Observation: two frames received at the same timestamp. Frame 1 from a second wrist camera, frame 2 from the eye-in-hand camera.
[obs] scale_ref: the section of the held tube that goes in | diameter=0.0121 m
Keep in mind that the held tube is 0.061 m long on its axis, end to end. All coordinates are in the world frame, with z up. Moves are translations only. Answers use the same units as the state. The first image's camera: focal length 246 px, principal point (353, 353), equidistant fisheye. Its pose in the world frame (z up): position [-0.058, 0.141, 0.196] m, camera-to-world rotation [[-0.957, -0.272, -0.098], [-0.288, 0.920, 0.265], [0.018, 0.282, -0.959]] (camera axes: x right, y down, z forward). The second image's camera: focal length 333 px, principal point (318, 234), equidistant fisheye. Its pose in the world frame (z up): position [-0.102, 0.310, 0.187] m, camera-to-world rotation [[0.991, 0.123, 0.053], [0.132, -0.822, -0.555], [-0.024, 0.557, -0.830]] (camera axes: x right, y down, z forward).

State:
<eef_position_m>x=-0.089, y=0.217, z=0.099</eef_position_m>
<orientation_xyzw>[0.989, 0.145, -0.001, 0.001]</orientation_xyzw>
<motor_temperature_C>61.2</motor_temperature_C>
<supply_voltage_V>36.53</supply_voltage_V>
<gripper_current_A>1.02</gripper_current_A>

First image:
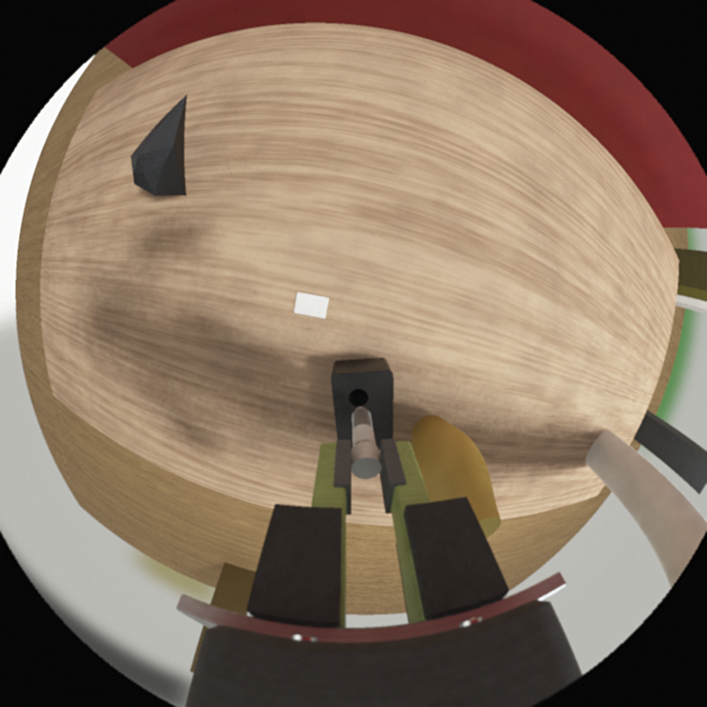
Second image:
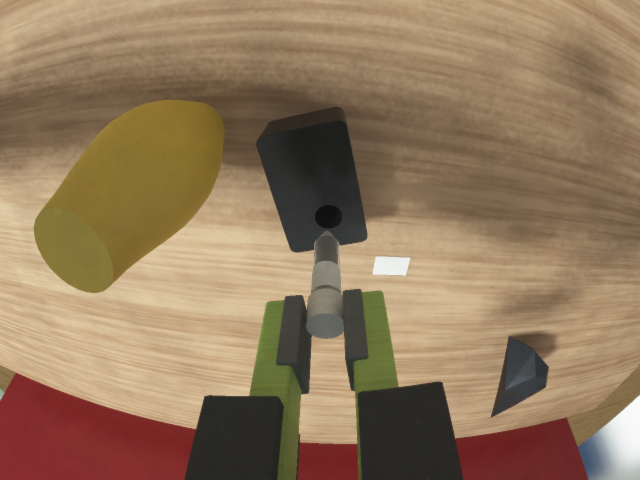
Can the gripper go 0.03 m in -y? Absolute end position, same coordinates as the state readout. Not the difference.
x=-0.089, y=0.187, z=0.099

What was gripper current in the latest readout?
1.02 A

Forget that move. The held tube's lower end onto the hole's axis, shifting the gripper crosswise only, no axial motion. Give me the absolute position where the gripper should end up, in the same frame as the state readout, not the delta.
x=-0.088, y=0.217, z=0.099
